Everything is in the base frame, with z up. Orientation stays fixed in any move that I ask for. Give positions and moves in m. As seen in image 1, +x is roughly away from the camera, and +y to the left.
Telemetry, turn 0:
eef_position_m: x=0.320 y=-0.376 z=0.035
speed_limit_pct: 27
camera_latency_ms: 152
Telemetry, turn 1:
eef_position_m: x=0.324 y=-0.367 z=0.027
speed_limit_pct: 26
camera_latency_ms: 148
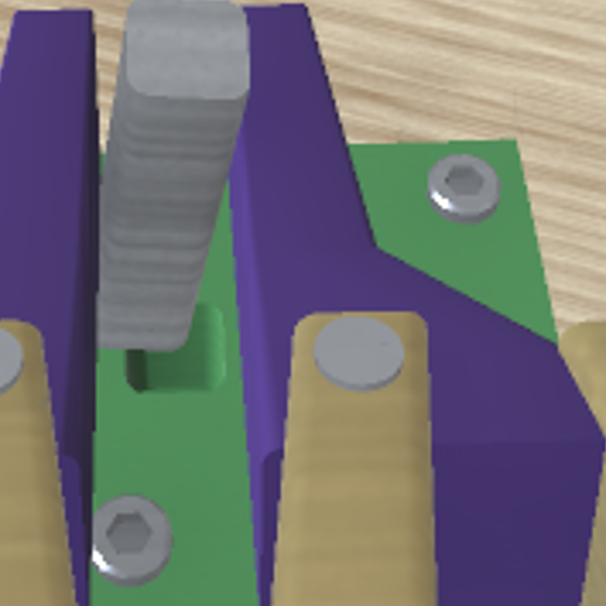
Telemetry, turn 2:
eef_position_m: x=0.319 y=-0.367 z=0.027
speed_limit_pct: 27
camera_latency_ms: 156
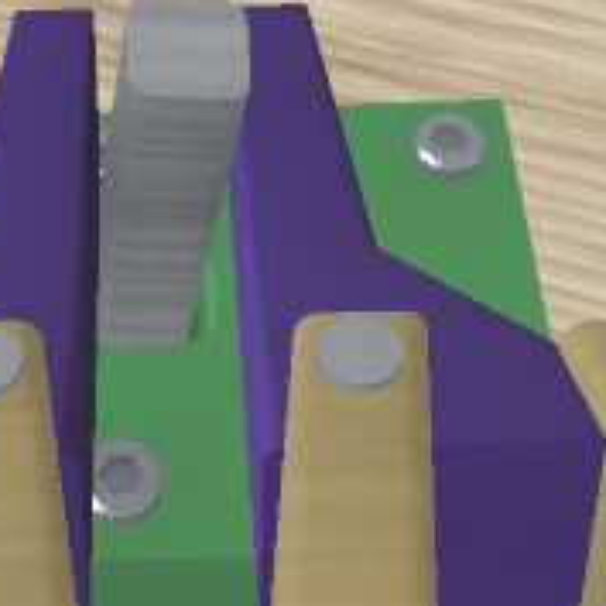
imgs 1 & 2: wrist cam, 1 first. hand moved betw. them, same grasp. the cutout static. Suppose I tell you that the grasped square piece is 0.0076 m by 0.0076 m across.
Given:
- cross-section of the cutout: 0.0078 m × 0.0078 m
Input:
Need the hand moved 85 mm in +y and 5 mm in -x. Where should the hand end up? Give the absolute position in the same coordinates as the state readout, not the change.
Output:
x=0.314 y=-0.282 z=0.027
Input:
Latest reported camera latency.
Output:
156 ms
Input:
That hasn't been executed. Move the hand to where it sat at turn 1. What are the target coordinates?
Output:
x=0.324 y=-0.367 z=0.027
